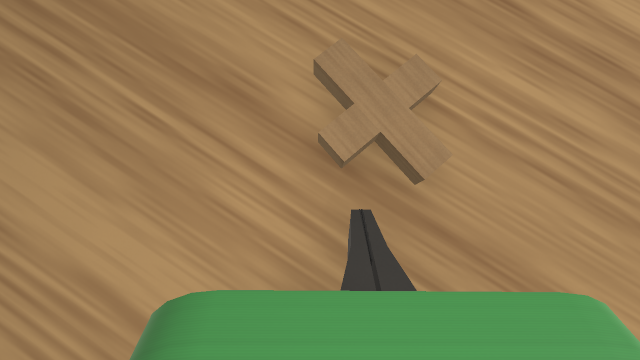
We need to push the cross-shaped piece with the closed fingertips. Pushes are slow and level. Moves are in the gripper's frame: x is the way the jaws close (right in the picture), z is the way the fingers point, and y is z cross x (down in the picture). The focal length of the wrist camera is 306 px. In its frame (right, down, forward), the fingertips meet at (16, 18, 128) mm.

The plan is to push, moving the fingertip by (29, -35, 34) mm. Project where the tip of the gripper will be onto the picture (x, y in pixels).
(422, 114)

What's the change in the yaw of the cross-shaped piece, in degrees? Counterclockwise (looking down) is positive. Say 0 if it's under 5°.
42

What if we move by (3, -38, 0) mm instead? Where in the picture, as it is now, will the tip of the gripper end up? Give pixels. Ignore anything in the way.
(376, 140)

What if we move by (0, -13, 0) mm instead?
(362, 197)
